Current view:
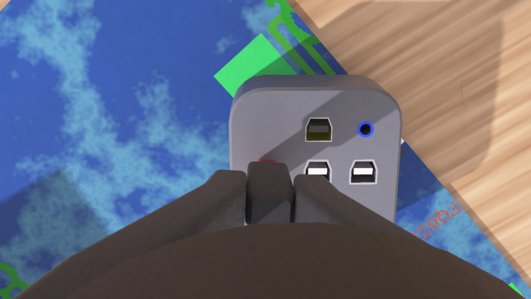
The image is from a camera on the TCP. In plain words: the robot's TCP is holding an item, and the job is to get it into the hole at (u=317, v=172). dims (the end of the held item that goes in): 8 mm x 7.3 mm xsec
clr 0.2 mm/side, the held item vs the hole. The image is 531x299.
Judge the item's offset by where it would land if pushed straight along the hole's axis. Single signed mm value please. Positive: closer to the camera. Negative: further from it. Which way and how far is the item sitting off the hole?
4.1

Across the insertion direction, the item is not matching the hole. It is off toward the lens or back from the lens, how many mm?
Toward the lens, 4.1 mm.

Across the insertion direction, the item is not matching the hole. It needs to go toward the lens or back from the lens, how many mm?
Back from the lens, 4.1 mm.

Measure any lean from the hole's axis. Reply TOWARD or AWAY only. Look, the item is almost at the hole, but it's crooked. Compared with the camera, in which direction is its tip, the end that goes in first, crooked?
AWAY

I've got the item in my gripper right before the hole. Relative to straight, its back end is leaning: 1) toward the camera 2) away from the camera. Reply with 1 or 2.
1

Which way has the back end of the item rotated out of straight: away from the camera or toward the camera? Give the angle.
Toward the camera, 6°

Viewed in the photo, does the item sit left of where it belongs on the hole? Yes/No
Yes

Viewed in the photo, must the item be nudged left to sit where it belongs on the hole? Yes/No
No

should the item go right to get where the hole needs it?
yes

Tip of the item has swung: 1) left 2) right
1
